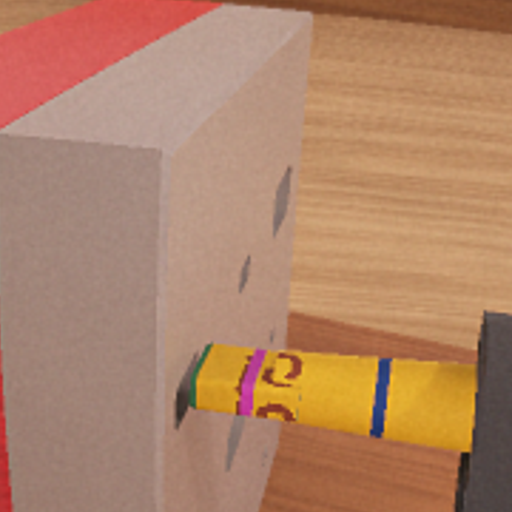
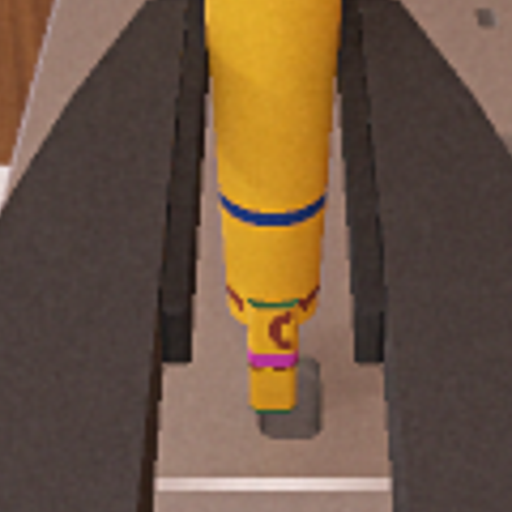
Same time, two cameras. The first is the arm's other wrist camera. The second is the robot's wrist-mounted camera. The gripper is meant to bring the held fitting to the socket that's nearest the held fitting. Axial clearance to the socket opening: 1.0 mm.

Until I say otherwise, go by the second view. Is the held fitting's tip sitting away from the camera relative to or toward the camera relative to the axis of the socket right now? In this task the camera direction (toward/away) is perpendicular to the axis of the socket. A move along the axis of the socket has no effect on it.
Away
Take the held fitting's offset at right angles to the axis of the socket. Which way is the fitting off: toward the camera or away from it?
Away from the camera, 1.1 mm.
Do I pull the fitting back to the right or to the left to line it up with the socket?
right
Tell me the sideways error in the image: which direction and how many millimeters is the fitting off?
Left, 1.5 mm
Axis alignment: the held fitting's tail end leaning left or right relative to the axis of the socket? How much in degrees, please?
0°
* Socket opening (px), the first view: [186, 390]
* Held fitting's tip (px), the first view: [199, 374]
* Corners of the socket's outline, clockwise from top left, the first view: [198, 346], [197, 388], [174, 436], [175, 391]
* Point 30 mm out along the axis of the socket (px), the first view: [467, 425]
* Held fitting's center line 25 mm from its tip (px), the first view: [431, 403]
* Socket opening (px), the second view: [290, 396]
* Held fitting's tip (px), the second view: [273, 378]
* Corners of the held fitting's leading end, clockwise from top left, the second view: [251, 344], [294, 344], [295, 413], [250, 413]
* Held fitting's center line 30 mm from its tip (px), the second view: [273, 71]
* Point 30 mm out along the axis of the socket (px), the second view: [292, 91]
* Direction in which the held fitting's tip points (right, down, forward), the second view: [0.00, 0.89, 0.46]
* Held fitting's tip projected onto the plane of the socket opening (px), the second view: [273, 387]
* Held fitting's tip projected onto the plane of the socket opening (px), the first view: [189, 373]
